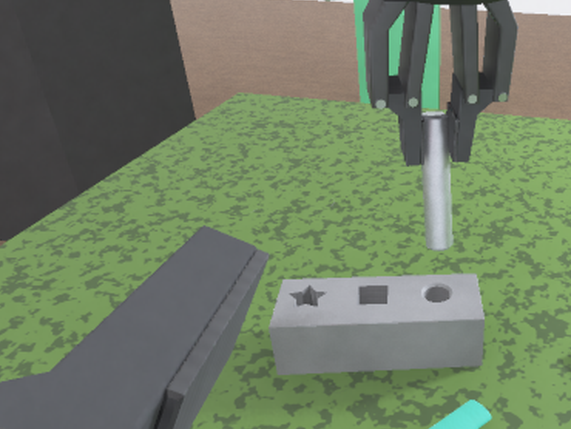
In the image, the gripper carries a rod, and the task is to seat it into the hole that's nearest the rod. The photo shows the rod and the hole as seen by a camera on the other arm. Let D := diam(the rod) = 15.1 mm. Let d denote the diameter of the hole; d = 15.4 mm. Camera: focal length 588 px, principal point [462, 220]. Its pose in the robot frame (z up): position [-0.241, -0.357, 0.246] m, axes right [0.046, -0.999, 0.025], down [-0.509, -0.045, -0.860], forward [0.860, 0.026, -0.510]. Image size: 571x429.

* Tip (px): [439, 247]
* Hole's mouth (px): [436, 292]
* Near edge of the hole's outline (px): [436, 300]
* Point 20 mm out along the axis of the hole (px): [436, 264]
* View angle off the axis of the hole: 52 deg
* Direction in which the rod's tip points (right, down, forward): [0.03, 0.94, 0.35]
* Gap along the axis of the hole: 31.1 mm
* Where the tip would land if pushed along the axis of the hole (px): [439, 291]
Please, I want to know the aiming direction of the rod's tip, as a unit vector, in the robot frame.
[-0.18, -0.06, -0.98]
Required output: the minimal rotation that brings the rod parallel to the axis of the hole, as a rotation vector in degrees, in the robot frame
[4, -10, 0]
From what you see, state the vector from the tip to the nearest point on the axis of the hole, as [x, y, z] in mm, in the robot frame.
[-0.9, 1.3, 0.0]
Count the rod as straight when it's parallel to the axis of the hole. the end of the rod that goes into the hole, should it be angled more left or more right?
left
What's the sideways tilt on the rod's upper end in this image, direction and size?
Left, 3°
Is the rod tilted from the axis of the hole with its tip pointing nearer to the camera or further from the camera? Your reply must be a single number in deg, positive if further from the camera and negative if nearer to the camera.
-11
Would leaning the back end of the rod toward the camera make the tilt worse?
No
